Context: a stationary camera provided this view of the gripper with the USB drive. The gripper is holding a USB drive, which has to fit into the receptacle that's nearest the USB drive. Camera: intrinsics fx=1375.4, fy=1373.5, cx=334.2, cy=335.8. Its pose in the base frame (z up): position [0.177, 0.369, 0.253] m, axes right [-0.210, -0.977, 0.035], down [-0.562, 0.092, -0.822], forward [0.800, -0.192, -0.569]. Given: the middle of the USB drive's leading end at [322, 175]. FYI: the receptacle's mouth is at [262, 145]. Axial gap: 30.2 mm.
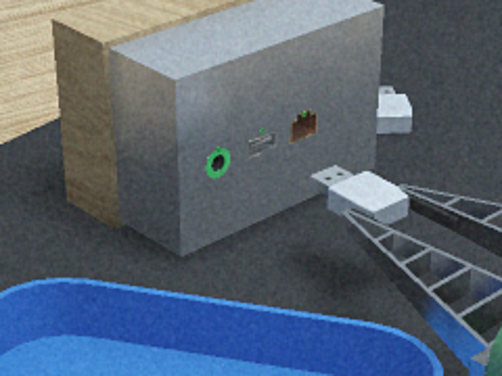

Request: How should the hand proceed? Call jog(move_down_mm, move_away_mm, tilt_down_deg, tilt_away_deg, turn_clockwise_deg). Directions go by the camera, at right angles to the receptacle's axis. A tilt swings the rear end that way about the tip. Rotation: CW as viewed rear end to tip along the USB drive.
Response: jog(-0.2, 0.2, -2, 1, 0)

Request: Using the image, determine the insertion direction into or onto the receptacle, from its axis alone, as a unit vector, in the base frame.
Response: [0.83, 0.55, 0.00]

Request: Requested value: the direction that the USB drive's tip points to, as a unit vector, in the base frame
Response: [0.85, 0.52, 0.01]
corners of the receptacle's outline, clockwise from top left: [248, 143], [275, 133], [275, 146], [248, 157]
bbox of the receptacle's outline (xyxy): [248, 133, 275, 157]
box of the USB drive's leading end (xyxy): [309, 164, 335, 187]
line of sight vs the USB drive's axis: 51°
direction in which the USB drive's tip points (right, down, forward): [-0.69, -0.44, 0.57]
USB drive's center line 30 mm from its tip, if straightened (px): [387, 208]
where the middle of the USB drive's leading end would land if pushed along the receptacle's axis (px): [261, 145]
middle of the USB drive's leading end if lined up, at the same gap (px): [323, 175]
